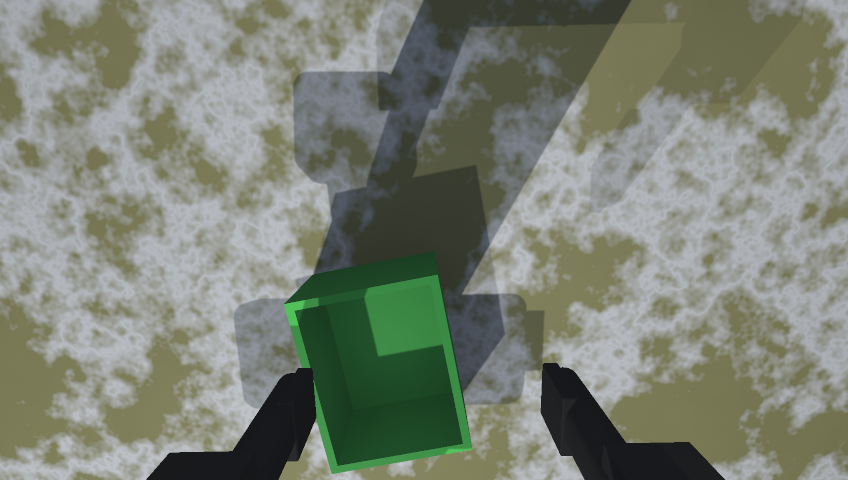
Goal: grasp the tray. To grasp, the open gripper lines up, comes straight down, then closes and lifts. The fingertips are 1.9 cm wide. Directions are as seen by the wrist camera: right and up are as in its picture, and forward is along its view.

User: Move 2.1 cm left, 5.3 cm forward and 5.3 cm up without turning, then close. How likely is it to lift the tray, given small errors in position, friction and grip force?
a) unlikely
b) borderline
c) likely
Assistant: a
